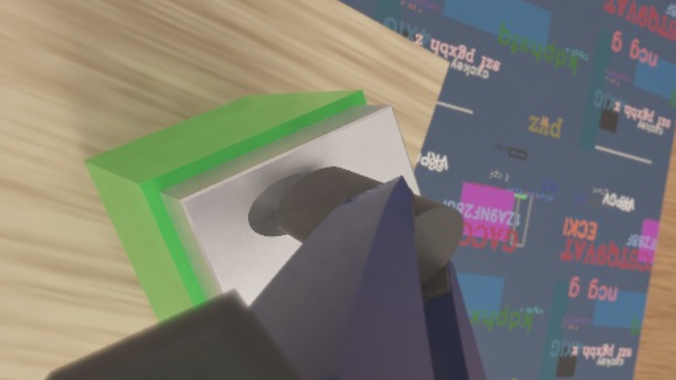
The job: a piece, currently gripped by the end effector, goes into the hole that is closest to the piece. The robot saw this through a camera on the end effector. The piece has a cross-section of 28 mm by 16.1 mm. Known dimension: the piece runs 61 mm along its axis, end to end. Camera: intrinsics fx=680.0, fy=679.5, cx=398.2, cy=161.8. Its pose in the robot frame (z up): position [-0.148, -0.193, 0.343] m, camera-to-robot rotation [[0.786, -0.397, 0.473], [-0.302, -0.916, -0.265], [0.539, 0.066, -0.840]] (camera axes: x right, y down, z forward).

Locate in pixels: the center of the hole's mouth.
(290, 204)

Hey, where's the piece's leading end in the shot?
(314, 199)

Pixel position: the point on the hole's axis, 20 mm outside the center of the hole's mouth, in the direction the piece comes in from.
(318, 212)

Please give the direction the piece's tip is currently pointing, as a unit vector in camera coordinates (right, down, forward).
[-0.52, -0.15, 0.84]

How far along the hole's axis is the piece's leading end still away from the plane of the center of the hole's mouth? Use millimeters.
7 mm

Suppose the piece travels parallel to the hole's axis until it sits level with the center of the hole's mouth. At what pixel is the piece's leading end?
(304, 197)

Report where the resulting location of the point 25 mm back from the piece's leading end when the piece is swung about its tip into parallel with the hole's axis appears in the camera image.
(352, 209)

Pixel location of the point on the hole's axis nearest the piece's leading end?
(299, 207)

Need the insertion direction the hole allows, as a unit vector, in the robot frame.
[0.00, 0.00, -1.00]

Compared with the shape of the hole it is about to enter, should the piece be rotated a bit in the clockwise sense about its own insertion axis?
Yes

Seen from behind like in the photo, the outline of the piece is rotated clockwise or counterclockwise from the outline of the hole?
counterclockwise

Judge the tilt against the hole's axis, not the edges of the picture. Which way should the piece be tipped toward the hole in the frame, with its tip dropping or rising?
dropping

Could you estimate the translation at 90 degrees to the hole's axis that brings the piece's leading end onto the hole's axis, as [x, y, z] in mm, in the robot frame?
[-5.2, -0.2, 0.0]

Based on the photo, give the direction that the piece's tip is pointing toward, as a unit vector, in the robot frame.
[0.05, 0.07, -1.00]

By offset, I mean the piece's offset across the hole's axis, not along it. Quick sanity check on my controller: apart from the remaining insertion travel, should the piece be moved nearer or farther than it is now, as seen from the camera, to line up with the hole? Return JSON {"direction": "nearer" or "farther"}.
{"direction": "nearer"}

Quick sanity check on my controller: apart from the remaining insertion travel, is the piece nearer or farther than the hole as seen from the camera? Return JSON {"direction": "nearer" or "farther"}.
{"direction": "farther"}

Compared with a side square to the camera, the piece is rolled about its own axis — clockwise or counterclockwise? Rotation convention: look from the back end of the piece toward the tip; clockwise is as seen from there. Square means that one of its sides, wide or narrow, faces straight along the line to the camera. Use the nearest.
clockwise

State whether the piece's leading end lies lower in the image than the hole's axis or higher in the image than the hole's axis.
higher
